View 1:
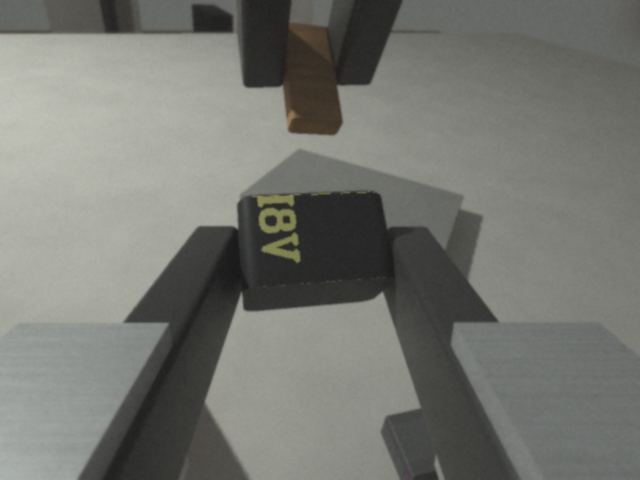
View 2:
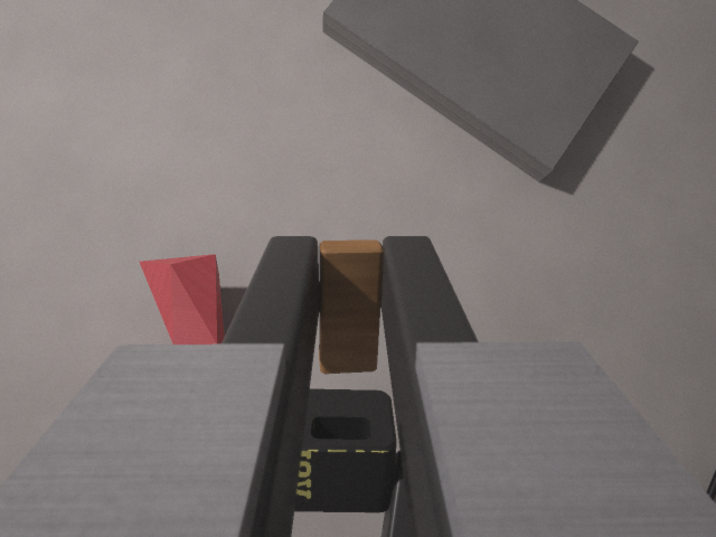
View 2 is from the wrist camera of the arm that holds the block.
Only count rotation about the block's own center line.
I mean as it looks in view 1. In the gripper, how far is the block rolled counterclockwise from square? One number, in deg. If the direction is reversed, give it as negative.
-7
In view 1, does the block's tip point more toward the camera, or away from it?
toward
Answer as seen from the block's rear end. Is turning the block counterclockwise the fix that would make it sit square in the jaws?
no
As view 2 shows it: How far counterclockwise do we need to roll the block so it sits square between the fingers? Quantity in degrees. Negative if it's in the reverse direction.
-7
